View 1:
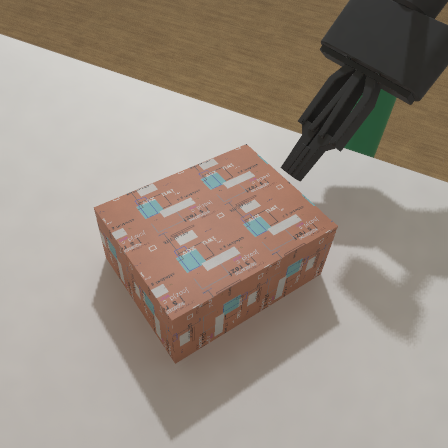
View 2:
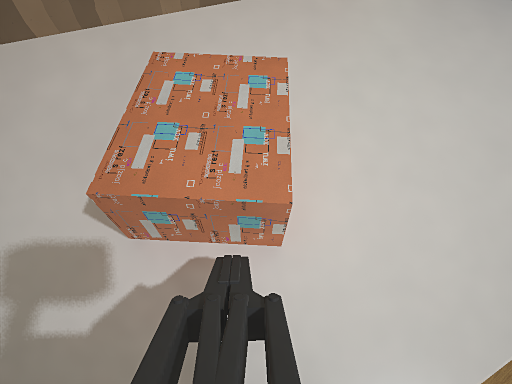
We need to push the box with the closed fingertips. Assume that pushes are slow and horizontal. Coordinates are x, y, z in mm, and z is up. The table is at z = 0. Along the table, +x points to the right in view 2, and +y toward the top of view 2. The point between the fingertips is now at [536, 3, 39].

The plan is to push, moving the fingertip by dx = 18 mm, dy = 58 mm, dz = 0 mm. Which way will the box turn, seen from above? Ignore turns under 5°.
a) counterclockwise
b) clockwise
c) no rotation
a

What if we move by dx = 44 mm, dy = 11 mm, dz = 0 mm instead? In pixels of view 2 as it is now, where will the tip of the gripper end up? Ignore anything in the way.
[300, 252]

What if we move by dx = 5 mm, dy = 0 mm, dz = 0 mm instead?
[239, 269]
